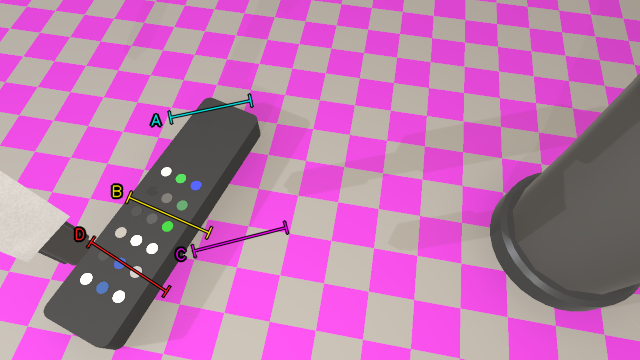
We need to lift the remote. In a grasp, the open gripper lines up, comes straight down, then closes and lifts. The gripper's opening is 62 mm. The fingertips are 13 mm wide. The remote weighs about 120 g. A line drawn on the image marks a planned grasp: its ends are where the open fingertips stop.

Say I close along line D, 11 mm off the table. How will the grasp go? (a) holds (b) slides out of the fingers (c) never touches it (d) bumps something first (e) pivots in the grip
a
